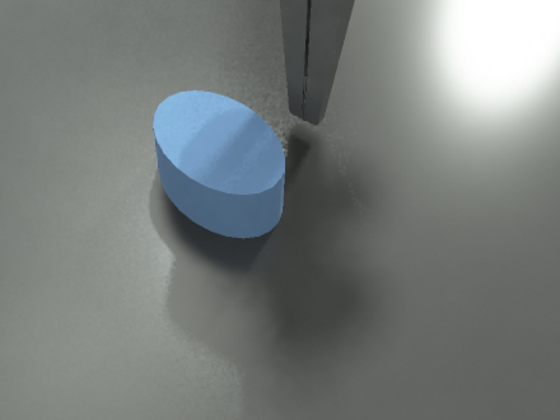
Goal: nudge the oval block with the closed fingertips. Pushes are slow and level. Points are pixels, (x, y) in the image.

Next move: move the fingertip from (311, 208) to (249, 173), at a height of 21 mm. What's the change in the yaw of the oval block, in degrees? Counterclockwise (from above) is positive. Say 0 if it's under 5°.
0
